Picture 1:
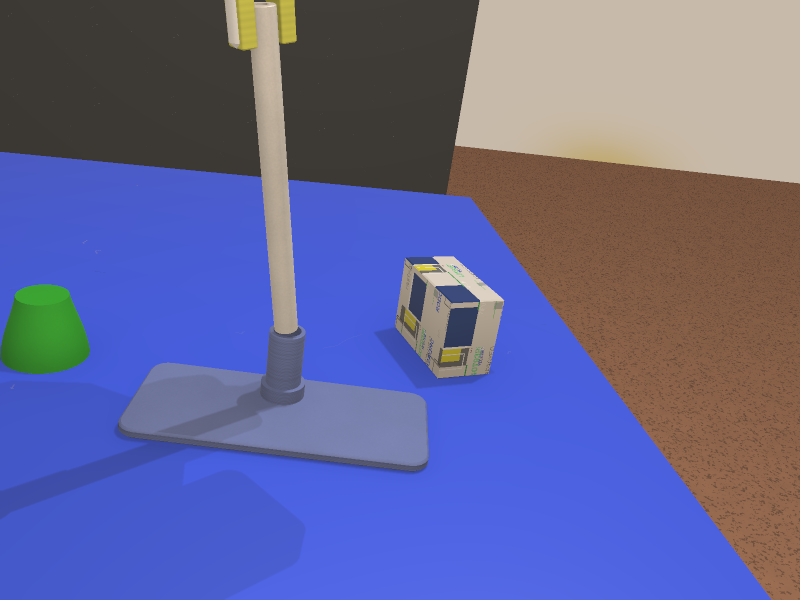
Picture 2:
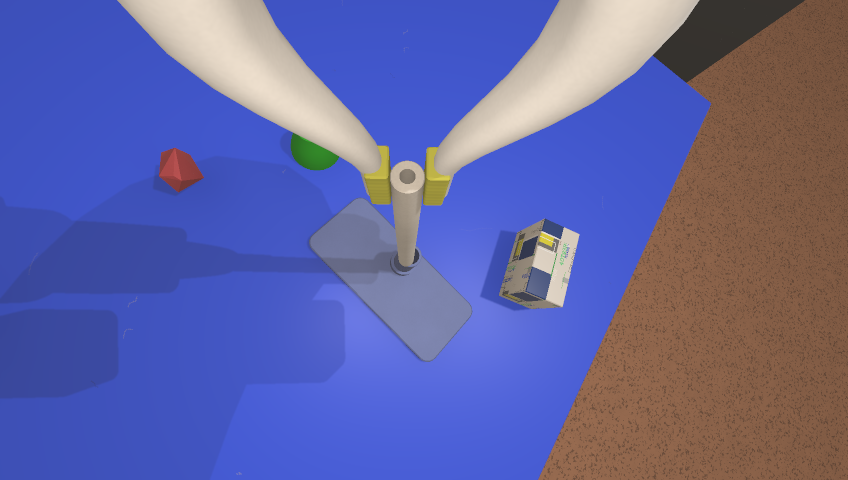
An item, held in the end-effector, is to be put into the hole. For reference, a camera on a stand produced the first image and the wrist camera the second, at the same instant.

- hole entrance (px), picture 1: (287, 330)
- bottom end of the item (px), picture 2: (406, 259)
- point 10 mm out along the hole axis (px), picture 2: (413, 252)
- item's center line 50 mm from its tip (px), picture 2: (406, 241)
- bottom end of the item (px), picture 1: (286, 327)
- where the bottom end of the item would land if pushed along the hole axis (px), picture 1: (285, 335)

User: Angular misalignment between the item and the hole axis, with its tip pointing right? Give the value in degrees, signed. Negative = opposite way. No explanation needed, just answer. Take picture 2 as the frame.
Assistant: 10
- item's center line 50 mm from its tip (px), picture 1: (278, 221)
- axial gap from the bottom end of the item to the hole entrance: 3.6 mm
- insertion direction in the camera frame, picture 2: [-0.22, 0.22, 0.95]
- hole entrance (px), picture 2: (410, 255)

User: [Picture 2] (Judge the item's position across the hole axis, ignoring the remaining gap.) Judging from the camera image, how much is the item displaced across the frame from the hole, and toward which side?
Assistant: 3.5 mm toward the left

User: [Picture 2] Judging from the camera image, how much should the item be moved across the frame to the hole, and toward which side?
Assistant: 3.5 mm toward the right
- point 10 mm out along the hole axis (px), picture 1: (289, 309)
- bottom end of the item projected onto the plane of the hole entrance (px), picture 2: (405, 259)

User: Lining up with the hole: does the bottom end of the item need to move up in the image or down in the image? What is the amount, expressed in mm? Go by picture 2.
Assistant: up, 3.3 mm

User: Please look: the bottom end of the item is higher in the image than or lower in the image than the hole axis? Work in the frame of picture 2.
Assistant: lower

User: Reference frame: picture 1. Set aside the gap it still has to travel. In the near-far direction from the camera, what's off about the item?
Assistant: It's too near the camera.

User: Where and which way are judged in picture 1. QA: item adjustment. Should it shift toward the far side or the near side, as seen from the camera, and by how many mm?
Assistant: Far side, 4.7 mm
